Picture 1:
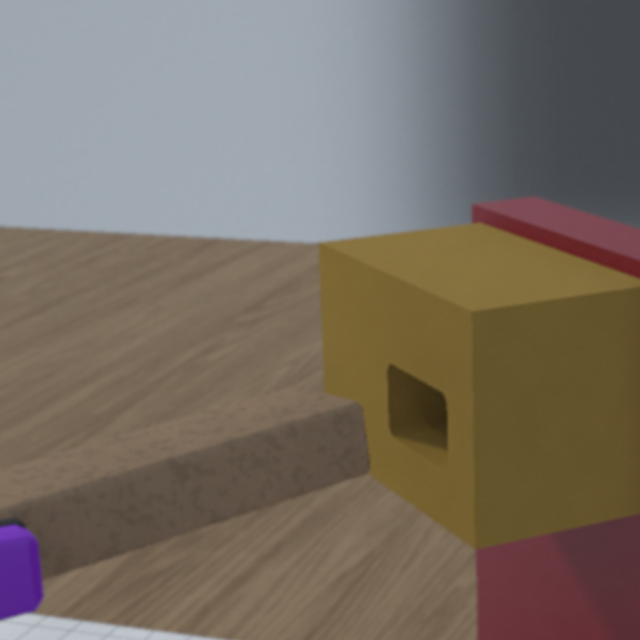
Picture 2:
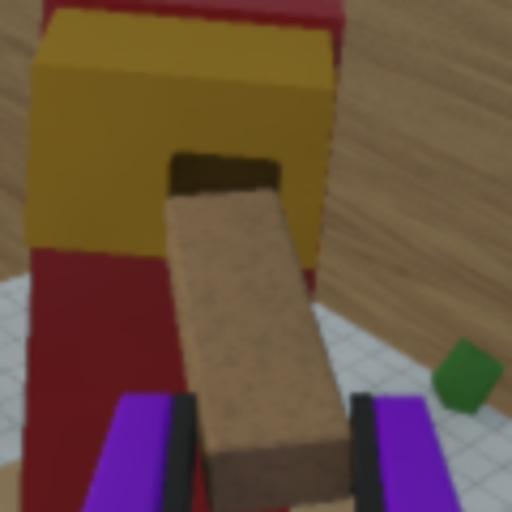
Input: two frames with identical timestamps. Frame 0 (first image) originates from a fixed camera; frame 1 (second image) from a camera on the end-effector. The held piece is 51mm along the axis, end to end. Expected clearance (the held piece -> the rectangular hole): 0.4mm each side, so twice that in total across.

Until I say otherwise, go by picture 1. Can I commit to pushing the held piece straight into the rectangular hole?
Not yet. Swing the held piece's back end 6° toward the top of the picture and 8° away from the viewer, pivoting on its tip. Roll it 5° clockwise, as seen from its back end. Then slide it straight in.

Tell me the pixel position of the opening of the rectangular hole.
[416, 415]

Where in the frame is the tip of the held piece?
[332, 427]

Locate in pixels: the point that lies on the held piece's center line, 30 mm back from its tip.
[103, 498]

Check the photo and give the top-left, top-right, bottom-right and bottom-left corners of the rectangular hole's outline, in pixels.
[386, 361], [447, 394], [448, 472], [388, 434]

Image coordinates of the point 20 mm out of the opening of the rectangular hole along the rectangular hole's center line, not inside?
[263, 442]

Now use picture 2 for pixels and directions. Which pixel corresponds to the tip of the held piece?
[221, 220]

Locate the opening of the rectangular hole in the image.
[224, 185]

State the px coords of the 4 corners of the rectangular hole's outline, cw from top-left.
[170, 150], [283, 160], [277, 220], [165, 211]

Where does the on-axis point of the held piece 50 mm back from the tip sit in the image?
[280, 470]

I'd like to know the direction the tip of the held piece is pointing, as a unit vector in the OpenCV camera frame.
[-0.16, -0.35, 0.92]

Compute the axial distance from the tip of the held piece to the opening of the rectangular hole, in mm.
11.2 mm

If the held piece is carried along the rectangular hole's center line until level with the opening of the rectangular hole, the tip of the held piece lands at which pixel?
[224, 184]

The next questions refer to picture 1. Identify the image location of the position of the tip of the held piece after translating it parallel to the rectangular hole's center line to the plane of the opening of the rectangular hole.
[416, 413]
